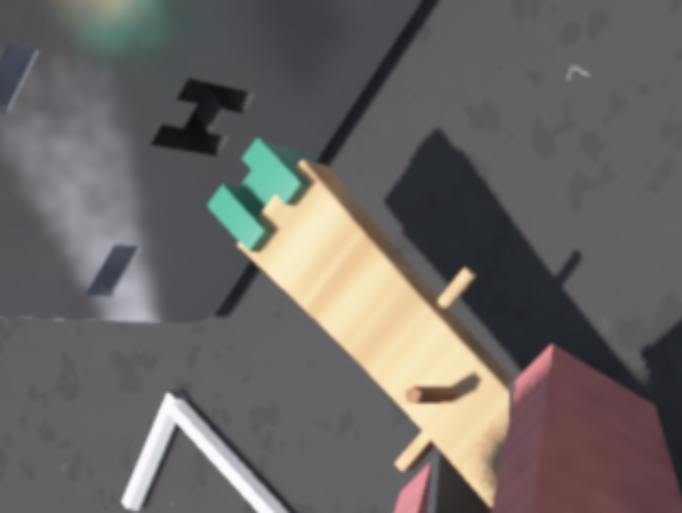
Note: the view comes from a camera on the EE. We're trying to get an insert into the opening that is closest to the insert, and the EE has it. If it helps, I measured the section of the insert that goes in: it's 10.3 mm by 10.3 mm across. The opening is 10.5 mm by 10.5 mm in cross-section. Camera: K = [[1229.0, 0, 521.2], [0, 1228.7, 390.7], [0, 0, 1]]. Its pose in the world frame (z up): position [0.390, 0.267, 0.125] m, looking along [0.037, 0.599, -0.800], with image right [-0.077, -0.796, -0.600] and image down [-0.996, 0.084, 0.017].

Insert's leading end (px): [257, 177]
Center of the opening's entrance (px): [203, 118]
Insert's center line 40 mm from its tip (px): [474, 410]
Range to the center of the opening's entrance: 16.3 cm
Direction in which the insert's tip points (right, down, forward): [-0.66, -0.69, 0.28]
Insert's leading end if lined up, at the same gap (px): [253, 189]
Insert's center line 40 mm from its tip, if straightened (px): [431, 425]
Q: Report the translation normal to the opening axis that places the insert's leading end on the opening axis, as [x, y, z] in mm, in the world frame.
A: [-1.1, 1.4, -0.5]
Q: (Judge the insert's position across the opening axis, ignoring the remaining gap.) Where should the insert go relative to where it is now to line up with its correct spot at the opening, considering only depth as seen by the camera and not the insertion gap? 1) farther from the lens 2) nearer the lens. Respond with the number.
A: 1
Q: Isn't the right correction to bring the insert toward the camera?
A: No
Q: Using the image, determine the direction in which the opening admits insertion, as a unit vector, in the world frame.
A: [0.79, 0.62, 0.00]
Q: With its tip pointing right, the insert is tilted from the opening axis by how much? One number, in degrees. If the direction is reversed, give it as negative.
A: -6.9
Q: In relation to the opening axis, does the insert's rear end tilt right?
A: Yes
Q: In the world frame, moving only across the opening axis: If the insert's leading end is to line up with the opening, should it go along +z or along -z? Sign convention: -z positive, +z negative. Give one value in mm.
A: 0.5
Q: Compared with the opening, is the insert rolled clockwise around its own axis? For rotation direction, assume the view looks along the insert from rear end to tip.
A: Yes
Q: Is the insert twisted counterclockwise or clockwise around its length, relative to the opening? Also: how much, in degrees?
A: Clockwise, 10.2°
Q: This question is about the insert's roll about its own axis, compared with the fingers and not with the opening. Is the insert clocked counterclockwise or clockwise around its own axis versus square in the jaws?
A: Clockwise
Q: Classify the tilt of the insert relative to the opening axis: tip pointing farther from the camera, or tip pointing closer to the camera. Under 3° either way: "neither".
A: Closer
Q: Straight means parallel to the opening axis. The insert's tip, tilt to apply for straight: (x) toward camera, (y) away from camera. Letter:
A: y
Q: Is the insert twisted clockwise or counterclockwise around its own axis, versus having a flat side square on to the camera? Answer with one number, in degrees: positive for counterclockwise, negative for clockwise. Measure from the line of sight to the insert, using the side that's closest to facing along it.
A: 19.2
